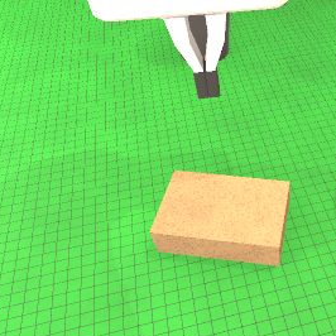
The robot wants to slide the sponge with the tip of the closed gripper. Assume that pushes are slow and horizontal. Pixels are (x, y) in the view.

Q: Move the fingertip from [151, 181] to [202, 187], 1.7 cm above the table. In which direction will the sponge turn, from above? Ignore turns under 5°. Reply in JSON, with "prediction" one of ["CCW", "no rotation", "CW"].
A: {"prediction": "CW"}

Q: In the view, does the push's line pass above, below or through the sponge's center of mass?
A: Above it

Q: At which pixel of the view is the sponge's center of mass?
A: [224, 216]

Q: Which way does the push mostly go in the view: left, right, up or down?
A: right
